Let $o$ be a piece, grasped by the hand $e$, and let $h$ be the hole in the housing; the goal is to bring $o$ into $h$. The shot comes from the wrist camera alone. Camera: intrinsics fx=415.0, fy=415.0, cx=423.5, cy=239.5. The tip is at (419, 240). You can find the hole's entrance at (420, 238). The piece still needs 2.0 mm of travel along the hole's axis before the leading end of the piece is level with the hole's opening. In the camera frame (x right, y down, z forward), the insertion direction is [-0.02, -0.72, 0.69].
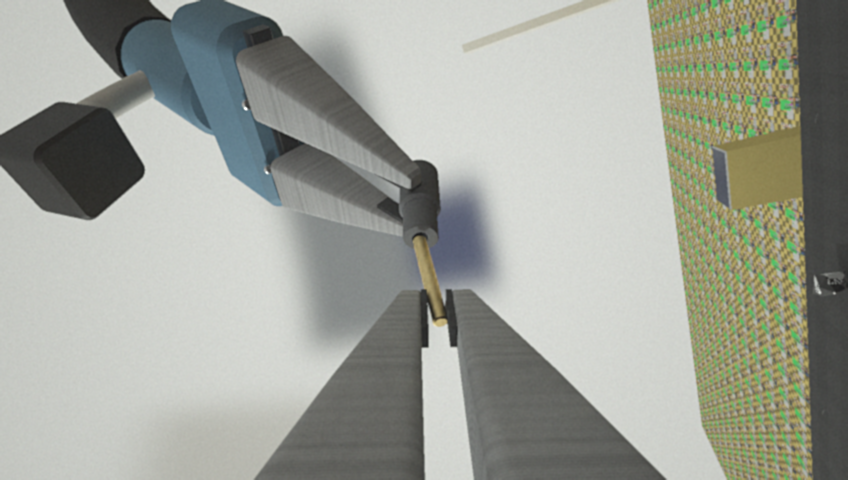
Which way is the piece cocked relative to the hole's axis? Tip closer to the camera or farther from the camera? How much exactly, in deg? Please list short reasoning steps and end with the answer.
If it were straight, the piece would be seen about 46° from end-on
It's seen about 41° from end-on
Its tail end leans 46 - 41 = 5° closer to the camera, so its tip points farther from the camera
So: Farther, 5°
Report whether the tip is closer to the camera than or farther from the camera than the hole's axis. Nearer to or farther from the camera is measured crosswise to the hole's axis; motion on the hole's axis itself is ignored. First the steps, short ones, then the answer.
Tip at (419, 240), hole at (420, 238)
Gap along the axis ≈ 2.0 mm
Pushed straight in, it lands at (419, 235)
Its miss has a component of 2.6 px closer to the camera
Scale that way ≈ 1.99 px/mm
Offset = 2.6 / 1.99 = 1.3 mm
So: Closer
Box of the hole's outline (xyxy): [413, 233, 428, 243]
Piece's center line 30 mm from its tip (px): (436, 305)
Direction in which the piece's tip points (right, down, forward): [-0.18, -0.64, 0.75]
